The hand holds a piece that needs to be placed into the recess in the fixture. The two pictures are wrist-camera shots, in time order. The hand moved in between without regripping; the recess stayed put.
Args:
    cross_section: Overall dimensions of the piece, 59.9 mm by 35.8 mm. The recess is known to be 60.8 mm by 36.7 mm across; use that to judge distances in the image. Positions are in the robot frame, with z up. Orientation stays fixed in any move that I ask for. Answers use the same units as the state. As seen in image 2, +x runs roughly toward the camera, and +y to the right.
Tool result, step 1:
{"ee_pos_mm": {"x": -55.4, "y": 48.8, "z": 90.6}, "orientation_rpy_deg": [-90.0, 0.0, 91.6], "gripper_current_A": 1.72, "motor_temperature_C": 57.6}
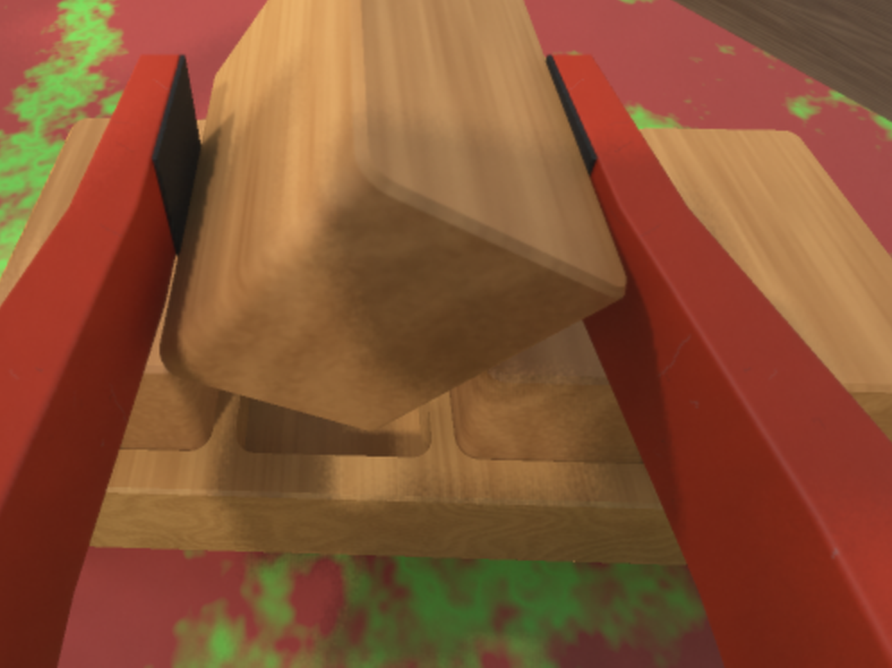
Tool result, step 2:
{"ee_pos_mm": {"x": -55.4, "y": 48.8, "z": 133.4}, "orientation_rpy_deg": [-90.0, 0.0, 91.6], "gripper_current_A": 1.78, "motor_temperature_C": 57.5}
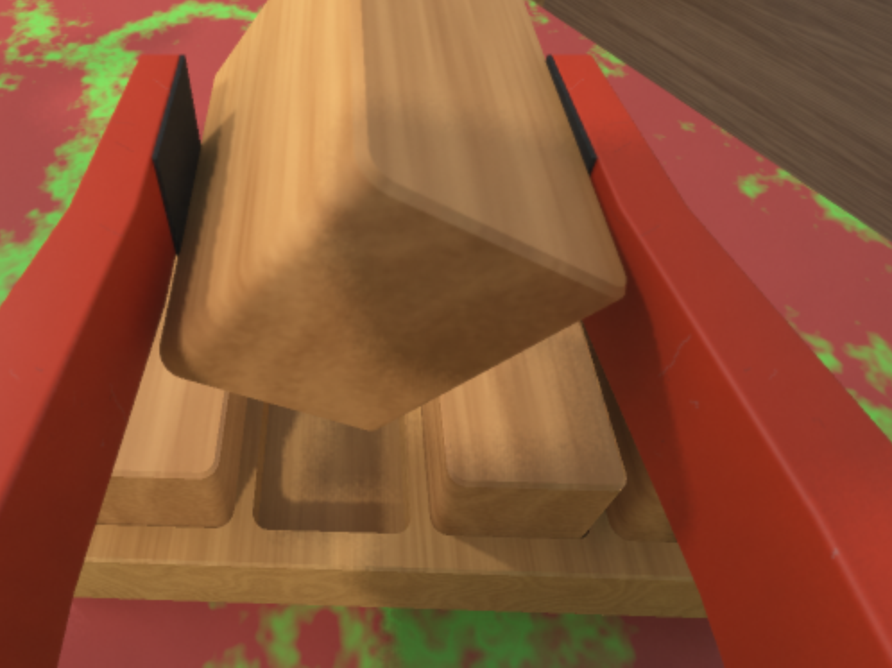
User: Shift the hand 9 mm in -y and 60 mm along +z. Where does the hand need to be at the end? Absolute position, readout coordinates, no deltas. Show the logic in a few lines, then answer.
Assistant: Now at {"x": -55.4, "y": 48.8, "z": 133.4}
Move by {"x": 0.0, "y": -9.0, "z": 60.0}
x: -55.4 + 0.0 = -55.4
y: 48.8 - 9.0 = 39.8
z: 133.4 + 60.0 = 193.4
=> {"x": -55.4, "y": 39.8, "z": 193.4}

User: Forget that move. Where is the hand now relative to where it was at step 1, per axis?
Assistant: {"x": 0.0, "y": 0.0, "z": 42.8}

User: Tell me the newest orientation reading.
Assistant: [-90.0, 0.0, 91.6]
